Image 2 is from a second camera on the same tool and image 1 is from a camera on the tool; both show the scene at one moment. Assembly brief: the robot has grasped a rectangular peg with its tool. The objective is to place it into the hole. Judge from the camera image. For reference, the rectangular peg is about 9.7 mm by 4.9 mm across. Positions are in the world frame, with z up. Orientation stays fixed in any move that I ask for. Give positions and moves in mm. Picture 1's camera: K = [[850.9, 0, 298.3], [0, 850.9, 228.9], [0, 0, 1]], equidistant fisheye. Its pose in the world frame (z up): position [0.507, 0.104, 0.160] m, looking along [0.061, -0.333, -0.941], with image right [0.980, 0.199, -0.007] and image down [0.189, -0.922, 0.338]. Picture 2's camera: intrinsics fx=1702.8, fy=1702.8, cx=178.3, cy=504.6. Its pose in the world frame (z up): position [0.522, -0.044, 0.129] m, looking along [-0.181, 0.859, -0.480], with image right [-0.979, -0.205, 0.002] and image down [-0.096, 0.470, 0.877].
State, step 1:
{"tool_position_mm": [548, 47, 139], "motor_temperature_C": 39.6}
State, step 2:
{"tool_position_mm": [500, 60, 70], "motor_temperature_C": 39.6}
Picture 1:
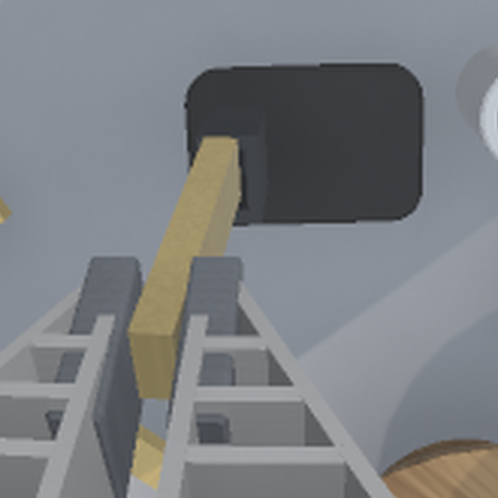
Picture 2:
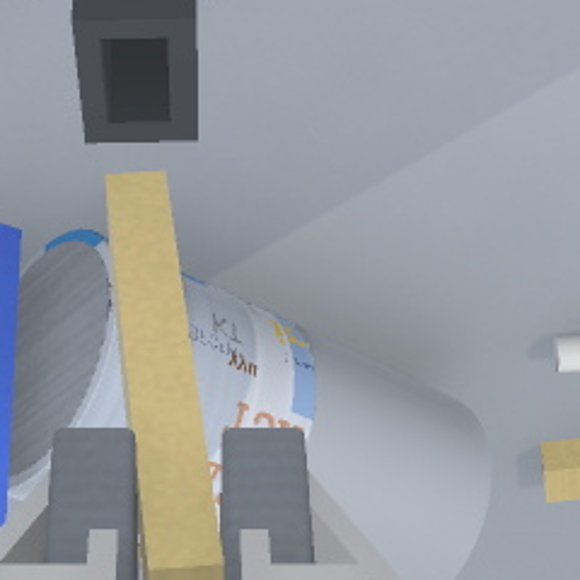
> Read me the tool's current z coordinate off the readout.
70
